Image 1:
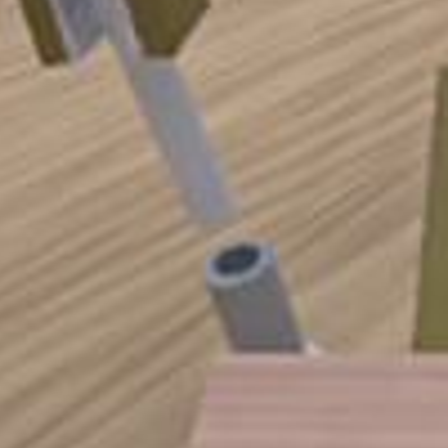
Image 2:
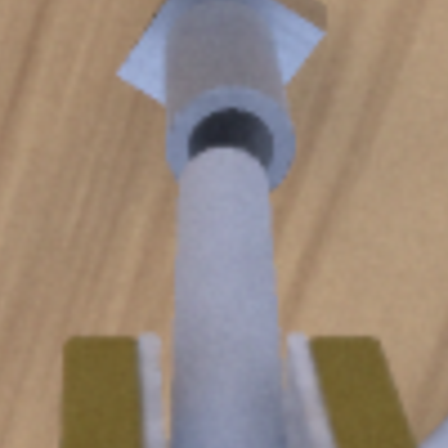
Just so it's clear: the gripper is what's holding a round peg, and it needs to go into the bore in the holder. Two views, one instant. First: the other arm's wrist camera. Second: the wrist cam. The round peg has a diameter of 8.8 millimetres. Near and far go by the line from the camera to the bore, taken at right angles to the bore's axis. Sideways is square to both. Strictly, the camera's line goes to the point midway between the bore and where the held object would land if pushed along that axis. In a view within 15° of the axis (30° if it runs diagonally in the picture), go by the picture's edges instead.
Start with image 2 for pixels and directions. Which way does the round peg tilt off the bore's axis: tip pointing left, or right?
Right
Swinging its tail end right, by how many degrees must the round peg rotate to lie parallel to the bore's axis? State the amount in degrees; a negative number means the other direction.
2.1
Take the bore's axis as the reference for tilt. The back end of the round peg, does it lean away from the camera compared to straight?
Yes
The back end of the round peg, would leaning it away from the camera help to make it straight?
No
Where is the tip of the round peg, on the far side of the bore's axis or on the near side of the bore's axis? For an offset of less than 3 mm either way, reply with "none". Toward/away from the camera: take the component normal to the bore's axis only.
none
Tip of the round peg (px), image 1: x=214, y=213
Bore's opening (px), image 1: x=236, y=260
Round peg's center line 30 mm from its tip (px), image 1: x=155, y=78
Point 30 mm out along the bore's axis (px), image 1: x=187, y=126
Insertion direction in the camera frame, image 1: [0.18, 0.85, 0.49]
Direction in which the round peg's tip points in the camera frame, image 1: [0.22, 0.82, 0.53]
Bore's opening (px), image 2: x=230, y=149
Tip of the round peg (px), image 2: x=223, y=188
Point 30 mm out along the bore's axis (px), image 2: x=246, y=287
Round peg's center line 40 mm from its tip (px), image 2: x=227, y=433
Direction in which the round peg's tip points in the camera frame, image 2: [0.07, -0.53, 0.84]
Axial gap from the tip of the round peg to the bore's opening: 10.7 mm
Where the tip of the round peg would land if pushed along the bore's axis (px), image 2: x=219, y=144
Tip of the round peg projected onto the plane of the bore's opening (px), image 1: x=231, y=258
